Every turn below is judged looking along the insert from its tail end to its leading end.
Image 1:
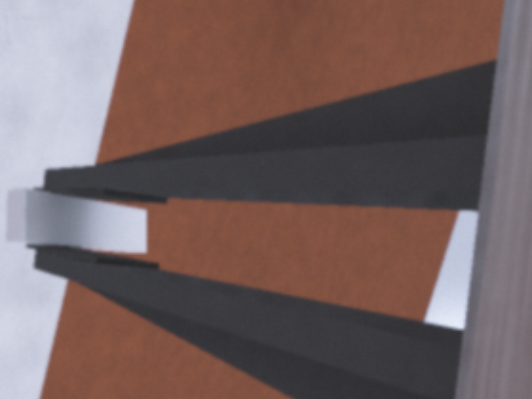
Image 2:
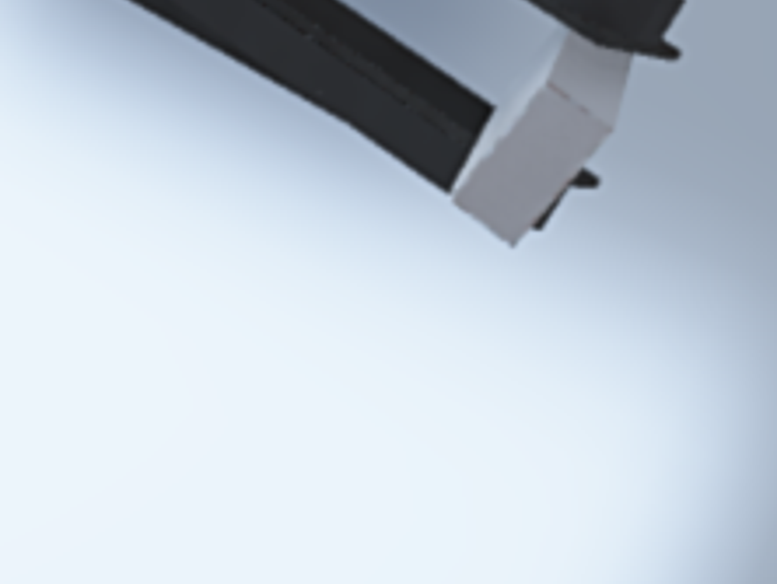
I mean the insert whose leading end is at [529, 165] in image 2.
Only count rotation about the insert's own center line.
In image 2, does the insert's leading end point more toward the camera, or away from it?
Toward

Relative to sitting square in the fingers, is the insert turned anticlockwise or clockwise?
Anticlockwise
